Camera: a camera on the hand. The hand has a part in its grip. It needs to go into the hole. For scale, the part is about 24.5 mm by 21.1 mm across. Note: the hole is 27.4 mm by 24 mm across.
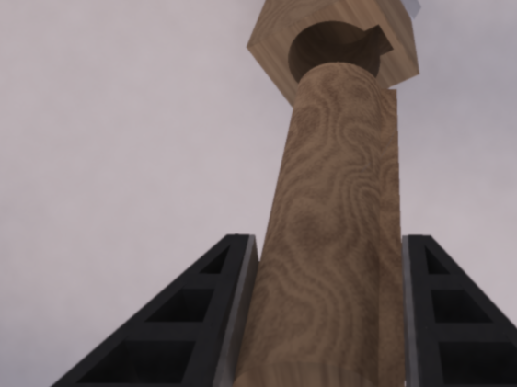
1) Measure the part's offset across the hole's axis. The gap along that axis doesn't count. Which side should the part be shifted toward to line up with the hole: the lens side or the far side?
the lens side

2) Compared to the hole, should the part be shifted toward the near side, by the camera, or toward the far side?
Toward the near side, 3 mm.

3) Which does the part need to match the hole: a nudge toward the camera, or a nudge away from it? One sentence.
It needs a nudge toward the camera.

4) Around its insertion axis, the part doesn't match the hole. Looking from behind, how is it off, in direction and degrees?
Clockwise by 28.9°

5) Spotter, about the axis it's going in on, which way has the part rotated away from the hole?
Clockwise

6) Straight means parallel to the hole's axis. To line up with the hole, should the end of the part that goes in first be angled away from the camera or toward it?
away

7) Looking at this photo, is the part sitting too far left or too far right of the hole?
It's sitting too far right.

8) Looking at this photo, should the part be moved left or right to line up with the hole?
It should be moved left.
